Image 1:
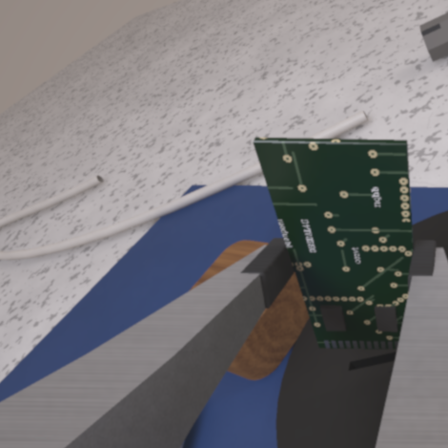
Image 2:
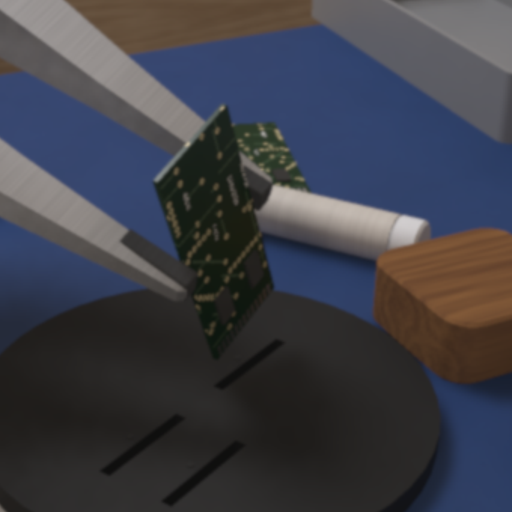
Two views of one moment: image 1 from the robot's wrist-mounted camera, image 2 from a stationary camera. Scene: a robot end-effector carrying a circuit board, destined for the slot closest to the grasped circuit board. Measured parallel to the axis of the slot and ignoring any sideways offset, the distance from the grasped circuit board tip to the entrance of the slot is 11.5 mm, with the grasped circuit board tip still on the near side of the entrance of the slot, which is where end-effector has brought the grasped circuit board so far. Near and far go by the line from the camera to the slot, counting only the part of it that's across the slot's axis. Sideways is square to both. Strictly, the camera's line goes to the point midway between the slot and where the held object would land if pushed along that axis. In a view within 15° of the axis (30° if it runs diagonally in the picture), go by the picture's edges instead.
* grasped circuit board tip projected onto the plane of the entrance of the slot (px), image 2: (243, 357)
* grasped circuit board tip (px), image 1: (369, 347)

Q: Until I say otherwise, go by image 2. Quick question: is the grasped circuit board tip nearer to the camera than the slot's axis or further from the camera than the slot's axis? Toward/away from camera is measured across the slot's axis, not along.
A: further

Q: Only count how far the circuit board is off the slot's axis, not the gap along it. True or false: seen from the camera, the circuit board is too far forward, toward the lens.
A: False

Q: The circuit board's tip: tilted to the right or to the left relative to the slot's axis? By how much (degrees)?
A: 11.6° right

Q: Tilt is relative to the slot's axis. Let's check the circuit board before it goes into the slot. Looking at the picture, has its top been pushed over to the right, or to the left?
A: Left
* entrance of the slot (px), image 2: (250, 363)

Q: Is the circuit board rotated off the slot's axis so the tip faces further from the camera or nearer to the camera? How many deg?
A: 18.8° further

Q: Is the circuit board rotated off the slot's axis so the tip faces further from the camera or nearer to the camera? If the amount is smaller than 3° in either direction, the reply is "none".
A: further
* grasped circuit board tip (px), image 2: (244, 322)
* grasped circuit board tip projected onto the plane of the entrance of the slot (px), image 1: (387, 366)
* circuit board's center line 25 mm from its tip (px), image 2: (226, 261)
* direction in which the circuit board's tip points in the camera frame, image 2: [0.18, 0.62, 0.76]
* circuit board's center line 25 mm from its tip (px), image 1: (358, 289)
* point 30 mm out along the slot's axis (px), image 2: (252, 268)
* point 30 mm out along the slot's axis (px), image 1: (342, 299)
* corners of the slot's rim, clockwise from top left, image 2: (212, 386), (276, 338), (285, 342), (222, 390)
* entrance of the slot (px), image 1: (391, 357)
